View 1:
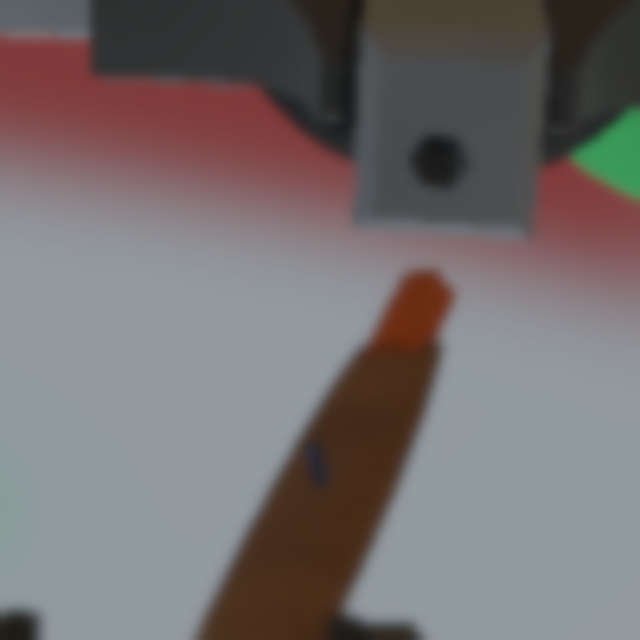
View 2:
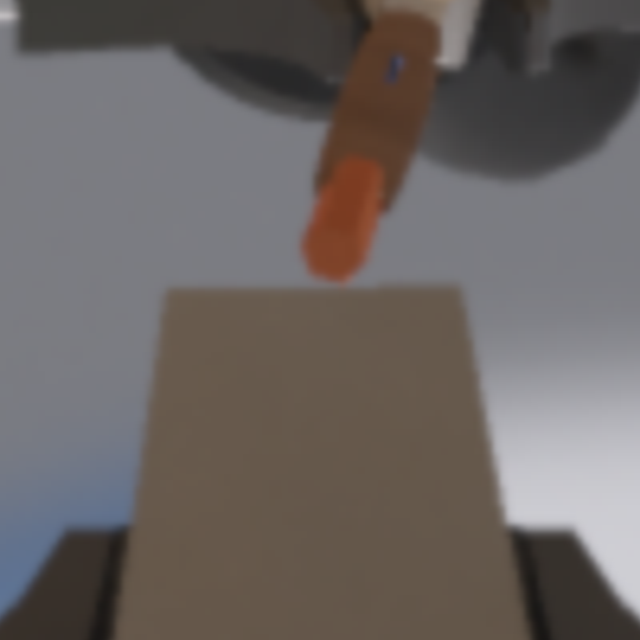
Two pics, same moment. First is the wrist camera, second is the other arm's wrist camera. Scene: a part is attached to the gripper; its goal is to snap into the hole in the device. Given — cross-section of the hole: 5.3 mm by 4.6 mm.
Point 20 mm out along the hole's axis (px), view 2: [320, 285]
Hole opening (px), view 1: [439, 161]
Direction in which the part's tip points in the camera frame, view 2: [-0.15, 0.34, -0.93]
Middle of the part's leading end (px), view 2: [332, 255]
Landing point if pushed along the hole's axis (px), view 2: [342, 463]
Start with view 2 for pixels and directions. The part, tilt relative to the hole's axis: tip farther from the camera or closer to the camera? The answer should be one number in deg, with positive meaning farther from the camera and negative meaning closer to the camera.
0
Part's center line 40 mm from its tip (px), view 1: [282, 593]
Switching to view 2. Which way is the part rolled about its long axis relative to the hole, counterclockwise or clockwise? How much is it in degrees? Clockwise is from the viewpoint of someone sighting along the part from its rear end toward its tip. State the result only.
Counterclockwise, 13°
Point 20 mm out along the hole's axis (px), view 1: [439, 251]
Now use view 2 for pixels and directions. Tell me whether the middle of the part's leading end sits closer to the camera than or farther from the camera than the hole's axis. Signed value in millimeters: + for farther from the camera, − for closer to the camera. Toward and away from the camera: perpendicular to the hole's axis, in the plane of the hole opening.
0.9
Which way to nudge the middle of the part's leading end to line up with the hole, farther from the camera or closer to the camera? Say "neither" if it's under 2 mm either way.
neither
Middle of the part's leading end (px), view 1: [425, 295]
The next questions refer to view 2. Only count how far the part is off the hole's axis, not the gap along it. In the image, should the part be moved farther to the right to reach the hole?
No
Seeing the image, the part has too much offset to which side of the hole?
The right
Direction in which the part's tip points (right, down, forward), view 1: [0.29, -0.28, 0.91]
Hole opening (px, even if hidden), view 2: [325, 449]
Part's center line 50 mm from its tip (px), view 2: [411, 22]
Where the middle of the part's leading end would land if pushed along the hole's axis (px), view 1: [427, 170]
